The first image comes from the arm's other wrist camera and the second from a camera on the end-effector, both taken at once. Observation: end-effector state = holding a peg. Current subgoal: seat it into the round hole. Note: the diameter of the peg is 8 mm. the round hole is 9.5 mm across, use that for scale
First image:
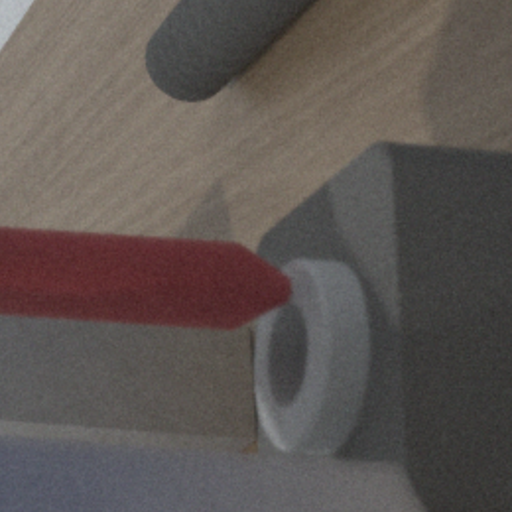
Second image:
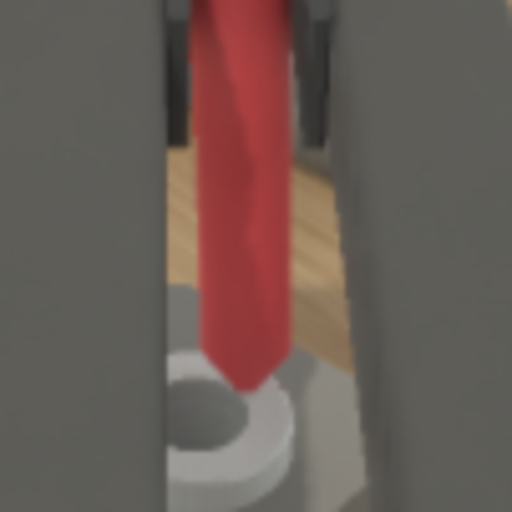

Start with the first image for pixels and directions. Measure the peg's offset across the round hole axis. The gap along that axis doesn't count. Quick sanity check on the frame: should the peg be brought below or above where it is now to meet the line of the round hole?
Below
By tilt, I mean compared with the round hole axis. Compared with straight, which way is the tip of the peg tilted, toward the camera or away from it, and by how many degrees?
Toward the camera, 3°
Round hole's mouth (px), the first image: [287, 354]
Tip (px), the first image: [287, 289]
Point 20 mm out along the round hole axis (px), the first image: [67, 337]
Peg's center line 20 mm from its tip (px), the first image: [66, 275]
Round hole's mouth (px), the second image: [195, 414]
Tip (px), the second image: [247, 385]
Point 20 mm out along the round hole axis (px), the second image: [198, 238]
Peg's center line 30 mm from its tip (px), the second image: [242, 103]
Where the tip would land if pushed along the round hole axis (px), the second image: [246, 387]
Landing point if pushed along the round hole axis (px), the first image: [289, 290]
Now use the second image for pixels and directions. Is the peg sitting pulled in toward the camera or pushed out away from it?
Pushed out away from the camera, 3.7 mm.
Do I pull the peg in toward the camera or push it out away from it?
Pull it in toward the camera, 3.7 mm.
